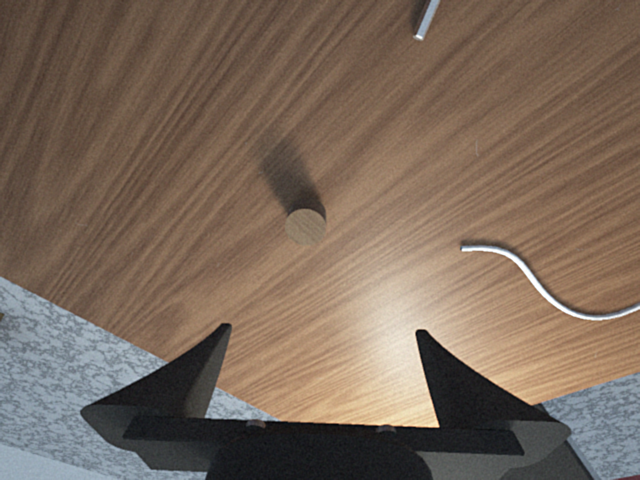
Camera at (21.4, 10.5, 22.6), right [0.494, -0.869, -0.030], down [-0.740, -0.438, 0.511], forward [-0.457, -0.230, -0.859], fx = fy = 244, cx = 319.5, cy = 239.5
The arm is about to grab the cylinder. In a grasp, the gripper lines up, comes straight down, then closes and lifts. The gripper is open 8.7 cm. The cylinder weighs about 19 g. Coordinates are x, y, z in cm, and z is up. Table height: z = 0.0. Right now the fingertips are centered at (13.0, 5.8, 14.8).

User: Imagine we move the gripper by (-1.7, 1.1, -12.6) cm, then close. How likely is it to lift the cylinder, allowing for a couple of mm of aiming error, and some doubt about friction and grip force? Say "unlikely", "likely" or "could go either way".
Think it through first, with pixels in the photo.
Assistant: Open fingertips: (260, 224) and (352, 226)
Their height above the table: 2.2 cm
Way in: clear.
The fingers overlap it by 0.7 cm from their tips.
Width at the pads: 3.7 cm
Once gripped, the pads press on it head-on.
Weight: about 19 g
Center of mass: (306, 221), 0.0 cm horizontally from the middle of where it's gripped
The pads can hold that.
Answer: likely

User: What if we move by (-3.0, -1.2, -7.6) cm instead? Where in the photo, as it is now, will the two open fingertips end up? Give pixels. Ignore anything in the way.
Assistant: (265, 276) and (372, 279)

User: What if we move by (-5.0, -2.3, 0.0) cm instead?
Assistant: (241, 388) and (388, 393)

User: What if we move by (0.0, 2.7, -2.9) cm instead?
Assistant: (204, 266) and (361, 270)

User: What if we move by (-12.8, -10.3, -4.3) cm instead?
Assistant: (304, 404) and (395, 407)

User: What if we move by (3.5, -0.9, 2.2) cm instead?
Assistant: (269, 328) and (527, 337)

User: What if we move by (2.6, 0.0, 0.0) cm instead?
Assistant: (251, 291) and (456, 296)

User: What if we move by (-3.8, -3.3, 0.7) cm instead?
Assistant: (262, 396) and (420, 402)

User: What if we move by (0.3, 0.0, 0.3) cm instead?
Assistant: (231, 327) and (422, 333)
